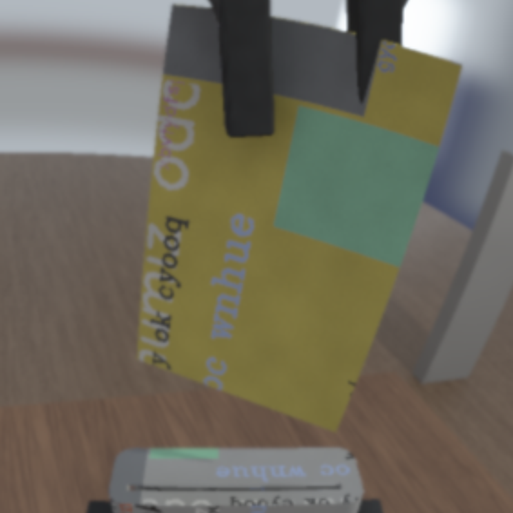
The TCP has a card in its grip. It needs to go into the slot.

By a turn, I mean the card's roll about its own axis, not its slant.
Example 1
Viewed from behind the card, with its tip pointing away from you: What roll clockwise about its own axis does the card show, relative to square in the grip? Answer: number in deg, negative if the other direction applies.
+24
